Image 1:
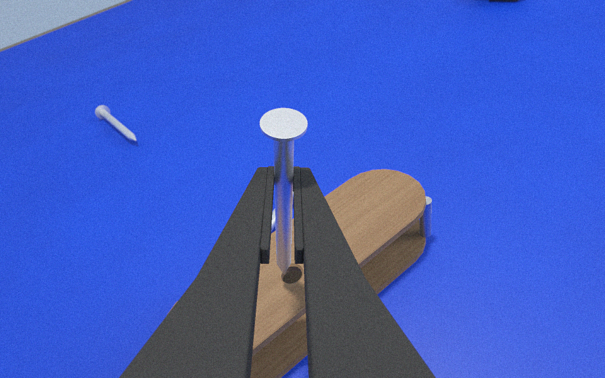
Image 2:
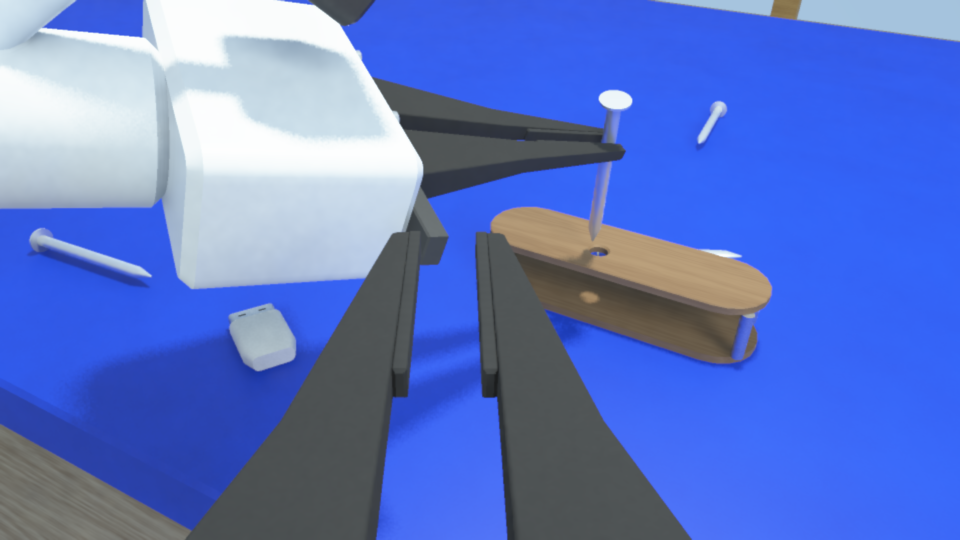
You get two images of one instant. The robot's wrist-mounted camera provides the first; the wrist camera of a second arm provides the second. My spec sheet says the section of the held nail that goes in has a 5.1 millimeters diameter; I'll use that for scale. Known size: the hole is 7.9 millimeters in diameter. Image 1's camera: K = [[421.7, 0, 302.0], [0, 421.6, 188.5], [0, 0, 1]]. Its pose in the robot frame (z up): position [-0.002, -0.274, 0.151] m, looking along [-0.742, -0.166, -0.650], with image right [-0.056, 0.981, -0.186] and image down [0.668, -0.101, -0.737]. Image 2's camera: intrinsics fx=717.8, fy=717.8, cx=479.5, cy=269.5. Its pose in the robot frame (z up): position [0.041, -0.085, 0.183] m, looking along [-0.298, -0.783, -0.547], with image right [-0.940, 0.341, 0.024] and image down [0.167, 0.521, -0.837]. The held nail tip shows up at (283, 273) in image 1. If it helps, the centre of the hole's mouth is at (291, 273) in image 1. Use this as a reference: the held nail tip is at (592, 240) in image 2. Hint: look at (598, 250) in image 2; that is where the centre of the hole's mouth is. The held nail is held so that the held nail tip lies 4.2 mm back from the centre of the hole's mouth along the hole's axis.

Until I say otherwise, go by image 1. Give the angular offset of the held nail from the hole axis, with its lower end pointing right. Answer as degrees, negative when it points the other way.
-10.0

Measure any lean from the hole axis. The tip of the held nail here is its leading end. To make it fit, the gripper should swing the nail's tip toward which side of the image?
Right

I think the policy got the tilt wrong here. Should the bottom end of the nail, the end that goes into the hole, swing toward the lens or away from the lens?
toward

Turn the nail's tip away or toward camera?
toward

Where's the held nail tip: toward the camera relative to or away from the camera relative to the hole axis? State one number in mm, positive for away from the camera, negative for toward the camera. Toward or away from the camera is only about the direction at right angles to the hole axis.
-2

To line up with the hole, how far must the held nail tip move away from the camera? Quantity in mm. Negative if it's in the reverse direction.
2
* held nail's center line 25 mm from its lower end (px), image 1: (283, 232)
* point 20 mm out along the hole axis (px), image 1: (279, 237)
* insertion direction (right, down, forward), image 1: [0.19, 0.74, 0.65]
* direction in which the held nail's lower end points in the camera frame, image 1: [-0.03, 0.67, 0.74]
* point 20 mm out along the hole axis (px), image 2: (604, 208)
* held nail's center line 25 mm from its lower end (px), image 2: (599, 195)
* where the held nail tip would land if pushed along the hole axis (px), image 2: (591, 249)
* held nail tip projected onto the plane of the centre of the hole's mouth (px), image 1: (286, 280)
